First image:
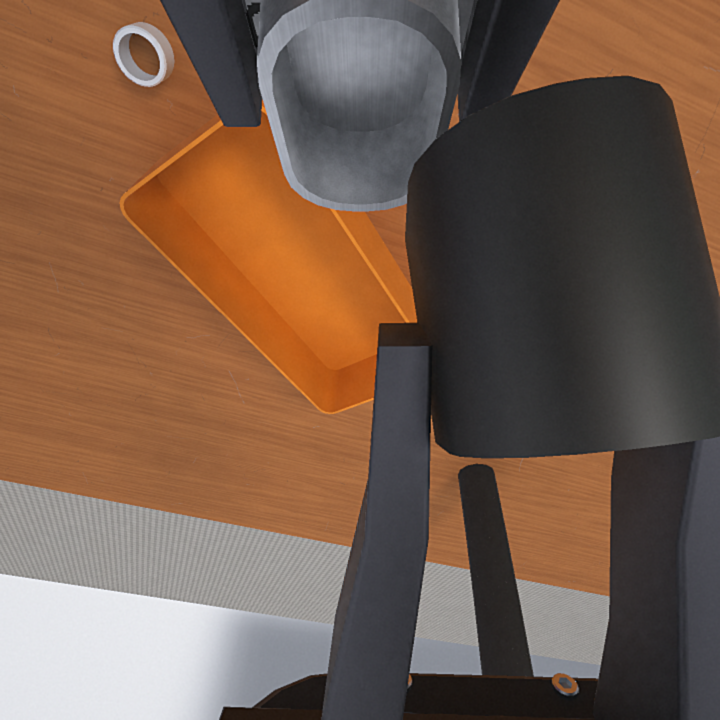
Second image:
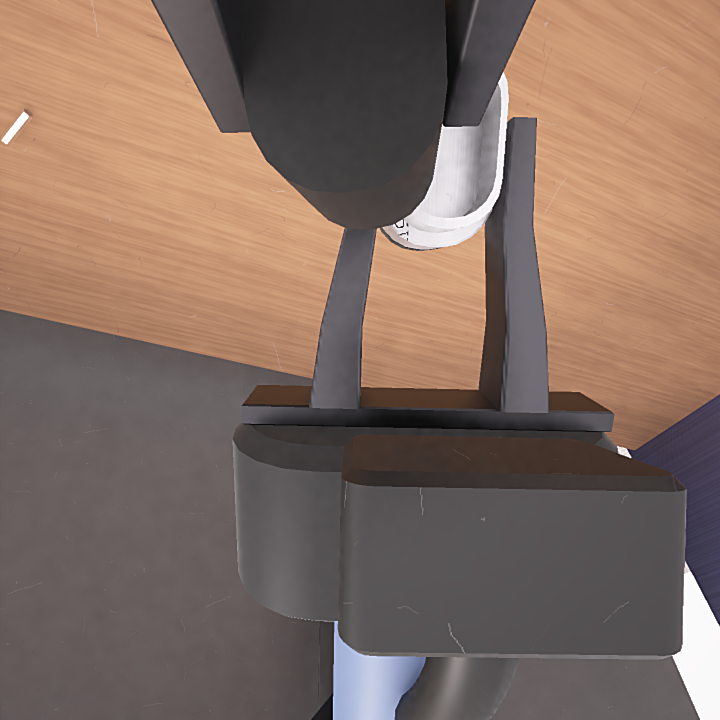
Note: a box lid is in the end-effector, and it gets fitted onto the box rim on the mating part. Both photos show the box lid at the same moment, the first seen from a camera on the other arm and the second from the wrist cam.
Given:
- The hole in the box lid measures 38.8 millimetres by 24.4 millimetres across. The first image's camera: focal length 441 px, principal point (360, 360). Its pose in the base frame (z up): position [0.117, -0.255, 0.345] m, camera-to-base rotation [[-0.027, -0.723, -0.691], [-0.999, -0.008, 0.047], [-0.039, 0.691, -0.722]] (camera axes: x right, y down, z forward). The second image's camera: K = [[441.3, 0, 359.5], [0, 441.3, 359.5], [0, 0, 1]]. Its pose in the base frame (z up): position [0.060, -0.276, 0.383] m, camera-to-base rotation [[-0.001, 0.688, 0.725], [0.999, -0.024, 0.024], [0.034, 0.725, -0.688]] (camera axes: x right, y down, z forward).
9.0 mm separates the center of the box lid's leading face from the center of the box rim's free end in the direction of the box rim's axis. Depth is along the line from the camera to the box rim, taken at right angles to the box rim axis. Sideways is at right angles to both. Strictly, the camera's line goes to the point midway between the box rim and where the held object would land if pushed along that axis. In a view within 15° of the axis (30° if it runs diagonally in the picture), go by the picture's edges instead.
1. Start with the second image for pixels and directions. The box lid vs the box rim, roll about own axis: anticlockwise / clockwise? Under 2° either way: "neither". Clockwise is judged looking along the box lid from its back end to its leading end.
anticlockwise

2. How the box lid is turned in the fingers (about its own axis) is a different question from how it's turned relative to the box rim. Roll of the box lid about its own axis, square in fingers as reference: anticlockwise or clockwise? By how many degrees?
1° anticlockwise

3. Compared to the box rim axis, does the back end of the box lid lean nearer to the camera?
no

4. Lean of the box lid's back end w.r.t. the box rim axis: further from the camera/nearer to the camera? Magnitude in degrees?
2° further

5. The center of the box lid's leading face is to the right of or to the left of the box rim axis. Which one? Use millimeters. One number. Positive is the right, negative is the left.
-18

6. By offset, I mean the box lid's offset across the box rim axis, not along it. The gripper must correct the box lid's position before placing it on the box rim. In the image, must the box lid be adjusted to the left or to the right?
To the right

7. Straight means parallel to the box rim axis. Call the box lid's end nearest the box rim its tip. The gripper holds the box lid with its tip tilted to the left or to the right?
The tip is tilted to the right.

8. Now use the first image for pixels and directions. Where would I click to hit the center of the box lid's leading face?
(509, 196)

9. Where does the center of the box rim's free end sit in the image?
(360, 136)

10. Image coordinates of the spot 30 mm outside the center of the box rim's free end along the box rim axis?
(360, 350)

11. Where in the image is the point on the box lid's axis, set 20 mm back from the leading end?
(536, 344)

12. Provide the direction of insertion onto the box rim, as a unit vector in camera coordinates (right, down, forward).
[0.00, -0.98, 0.21]

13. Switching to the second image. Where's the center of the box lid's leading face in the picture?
(364, 122)

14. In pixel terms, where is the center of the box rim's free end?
(452, 139)

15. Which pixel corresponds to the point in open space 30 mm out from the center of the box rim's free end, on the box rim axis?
(493, 87)

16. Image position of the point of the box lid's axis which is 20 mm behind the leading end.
(351, 71)

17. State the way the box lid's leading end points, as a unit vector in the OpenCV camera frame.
[0.12, -0.13, 0.99]

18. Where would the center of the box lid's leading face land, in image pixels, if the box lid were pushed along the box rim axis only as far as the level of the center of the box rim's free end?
(363, 135)

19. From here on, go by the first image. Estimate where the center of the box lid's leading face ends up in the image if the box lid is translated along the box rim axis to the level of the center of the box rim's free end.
(504, 137)
